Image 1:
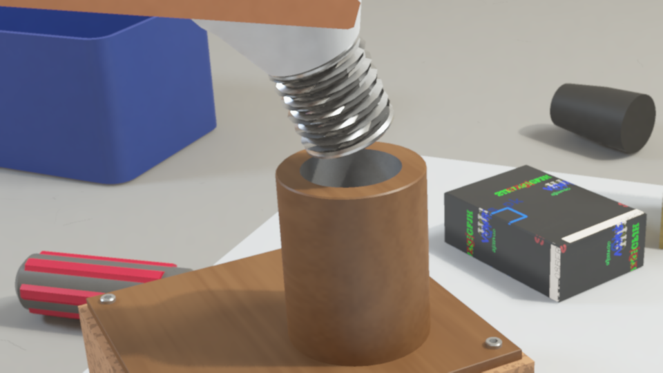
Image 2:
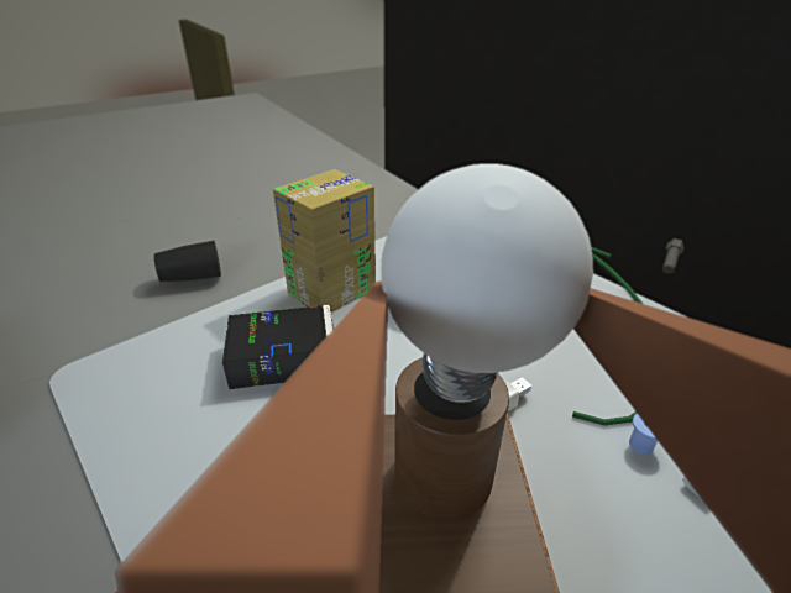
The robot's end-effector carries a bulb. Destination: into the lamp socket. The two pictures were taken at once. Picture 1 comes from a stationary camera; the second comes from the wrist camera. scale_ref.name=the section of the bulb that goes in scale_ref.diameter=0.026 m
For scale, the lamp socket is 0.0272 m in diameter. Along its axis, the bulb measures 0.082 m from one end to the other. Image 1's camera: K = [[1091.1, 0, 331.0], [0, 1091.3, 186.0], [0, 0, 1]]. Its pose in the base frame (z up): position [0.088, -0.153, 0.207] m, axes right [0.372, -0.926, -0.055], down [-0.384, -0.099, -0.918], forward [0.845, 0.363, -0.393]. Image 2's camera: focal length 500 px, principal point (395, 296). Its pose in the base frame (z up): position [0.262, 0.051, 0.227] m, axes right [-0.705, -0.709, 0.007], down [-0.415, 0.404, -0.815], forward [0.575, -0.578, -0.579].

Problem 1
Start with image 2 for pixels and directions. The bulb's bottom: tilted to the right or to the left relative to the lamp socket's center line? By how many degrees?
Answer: Left, 3°

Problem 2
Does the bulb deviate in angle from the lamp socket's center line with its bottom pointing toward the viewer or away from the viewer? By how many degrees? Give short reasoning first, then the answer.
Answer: If it were straight, the bulb would be seen about 47° from end-on
It's seen about 26° from end-on
Its upper end leans 47 - 26 = 21° toward the viewer, so its bottom points away from the viewer
=> Away, 21°

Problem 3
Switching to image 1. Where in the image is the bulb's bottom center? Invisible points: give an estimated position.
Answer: (350, 132)

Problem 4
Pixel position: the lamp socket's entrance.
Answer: (350, 167)

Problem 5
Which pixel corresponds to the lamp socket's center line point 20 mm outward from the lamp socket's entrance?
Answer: (347, 95)

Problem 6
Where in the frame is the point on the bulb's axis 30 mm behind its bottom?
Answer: (304, 33)

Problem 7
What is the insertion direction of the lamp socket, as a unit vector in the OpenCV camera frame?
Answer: [0.06, 0.92, 0.39]

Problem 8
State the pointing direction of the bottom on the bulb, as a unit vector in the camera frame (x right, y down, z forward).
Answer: [0.39, 0.79, 0.48]

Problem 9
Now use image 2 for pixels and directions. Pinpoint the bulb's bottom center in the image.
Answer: (458, 368)

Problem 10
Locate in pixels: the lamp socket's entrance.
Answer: (452, 389)

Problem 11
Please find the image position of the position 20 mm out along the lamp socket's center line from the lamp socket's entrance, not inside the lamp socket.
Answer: (456, 347)

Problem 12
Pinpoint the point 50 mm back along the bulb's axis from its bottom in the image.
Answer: (479, 285)

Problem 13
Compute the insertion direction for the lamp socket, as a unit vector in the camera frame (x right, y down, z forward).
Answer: [-0.01, 0.82, 0.58]

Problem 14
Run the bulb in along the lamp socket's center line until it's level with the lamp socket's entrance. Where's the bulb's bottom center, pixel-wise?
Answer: (456, 390)

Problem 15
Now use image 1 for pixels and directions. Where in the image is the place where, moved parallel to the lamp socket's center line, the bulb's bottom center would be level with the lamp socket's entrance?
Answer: (352, 169)
